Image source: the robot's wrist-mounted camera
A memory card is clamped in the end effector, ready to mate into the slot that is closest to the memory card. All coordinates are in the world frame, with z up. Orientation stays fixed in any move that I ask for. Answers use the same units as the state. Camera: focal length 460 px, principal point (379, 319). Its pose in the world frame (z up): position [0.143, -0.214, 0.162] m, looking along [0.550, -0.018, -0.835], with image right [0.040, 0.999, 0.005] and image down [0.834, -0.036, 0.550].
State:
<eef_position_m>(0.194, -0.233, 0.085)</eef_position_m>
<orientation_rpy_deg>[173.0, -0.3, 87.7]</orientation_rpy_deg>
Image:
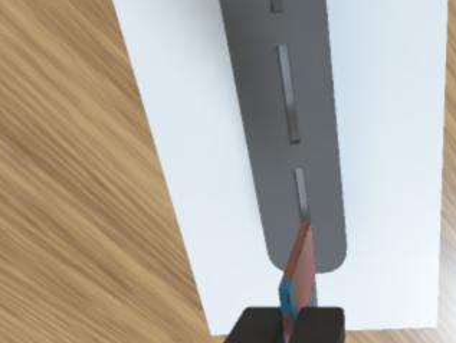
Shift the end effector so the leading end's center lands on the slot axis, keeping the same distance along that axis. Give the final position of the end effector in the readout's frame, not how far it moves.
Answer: (0.193, -0.240, 0.085)

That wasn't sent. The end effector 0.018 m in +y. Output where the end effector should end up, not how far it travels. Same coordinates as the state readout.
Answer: (0.194, -0.215, 0.085)
